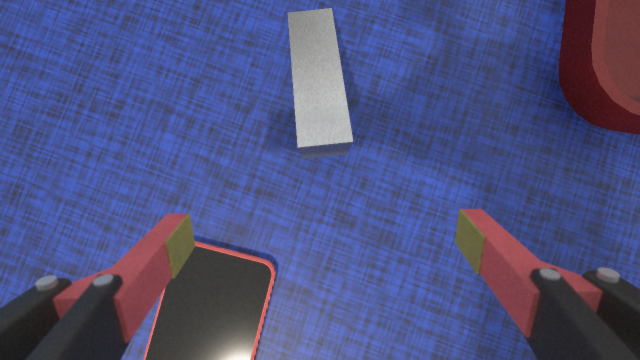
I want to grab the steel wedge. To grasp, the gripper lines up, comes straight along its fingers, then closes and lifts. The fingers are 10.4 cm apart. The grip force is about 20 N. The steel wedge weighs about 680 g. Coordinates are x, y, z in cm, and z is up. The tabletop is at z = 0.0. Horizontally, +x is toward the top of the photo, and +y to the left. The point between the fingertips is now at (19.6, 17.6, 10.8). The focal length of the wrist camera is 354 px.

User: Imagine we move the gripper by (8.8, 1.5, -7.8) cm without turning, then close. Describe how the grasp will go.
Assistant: It's held firmly, and lifts cleanly.

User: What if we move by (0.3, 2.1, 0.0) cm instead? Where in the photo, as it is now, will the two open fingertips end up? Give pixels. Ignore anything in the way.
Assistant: (141, 222) and (403, 218)

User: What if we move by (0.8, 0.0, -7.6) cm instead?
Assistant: (239, 209) and (409, 207)

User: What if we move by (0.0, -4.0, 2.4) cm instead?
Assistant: (286, 234) and (606, 229)
